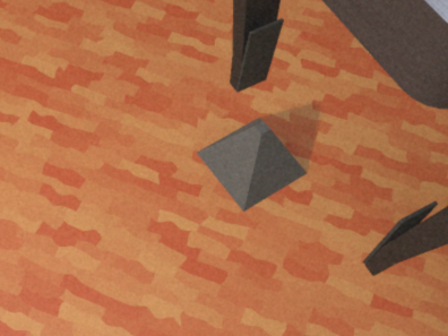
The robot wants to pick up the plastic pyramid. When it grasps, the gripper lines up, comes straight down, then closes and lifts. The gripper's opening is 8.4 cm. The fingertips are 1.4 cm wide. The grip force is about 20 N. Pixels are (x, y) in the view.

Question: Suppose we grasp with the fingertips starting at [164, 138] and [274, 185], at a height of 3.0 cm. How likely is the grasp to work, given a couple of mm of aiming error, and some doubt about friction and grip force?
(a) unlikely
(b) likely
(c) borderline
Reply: a
